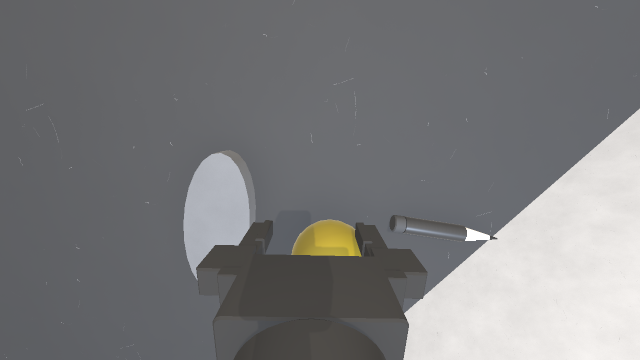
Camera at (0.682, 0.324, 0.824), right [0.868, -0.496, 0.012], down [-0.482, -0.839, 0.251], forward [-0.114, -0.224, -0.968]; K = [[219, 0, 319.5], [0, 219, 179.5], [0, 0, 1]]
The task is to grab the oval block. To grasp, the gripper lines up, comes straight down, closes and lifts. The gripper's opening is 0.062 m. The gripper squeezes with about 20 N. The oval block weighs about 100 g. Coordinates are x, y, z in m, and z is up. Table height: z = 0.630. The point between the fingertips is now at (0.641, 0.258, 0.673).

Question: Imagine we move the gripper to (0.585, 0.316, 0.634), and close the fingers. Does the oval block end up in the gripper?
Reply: Yes.

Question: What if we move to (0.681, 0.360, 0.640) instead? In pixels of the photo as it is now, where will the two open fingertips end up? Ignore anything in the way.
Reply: (253, 81) and (333, 83)
